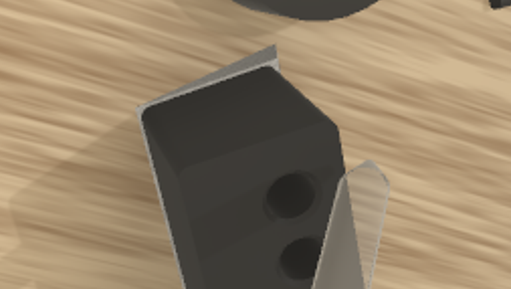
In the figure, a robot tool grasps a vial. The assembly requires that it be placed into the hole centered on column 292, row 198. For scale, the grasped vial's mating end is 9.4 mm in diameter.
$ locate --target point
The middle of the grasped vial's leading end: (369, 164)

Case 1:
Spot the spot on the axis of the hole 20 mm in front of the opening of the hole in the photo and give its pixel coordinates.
(324, 236)
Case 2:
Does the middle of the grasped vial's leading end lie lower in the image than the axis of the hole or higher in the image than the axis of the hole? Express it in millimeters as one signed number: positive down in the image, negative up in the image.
-9.4
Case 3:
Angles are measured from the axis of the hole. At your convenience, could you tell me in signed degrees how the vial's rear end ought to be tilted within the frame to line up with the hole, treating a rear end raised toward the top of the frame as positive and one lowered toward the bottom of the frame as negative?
+14°
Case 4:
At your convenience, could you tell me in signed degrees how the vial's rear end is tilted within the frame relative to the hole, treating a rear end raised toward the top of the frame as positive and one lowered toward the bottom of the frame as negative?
-14°
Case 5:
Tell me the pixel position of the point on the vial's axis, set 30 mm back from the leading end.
(349, 252)
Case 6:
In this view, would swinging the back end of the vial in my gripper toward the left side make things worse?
Yes
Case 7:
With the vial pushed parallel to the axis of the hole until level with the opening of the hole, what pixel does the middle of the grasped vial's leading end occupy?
(359, 155)
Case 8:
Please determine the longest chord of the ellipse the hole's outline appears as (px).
52 px
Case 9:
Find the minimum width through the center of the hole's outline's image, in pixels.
42 px
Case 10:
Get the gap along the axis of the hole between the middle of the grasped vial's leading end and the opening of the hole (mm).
5.4 mm
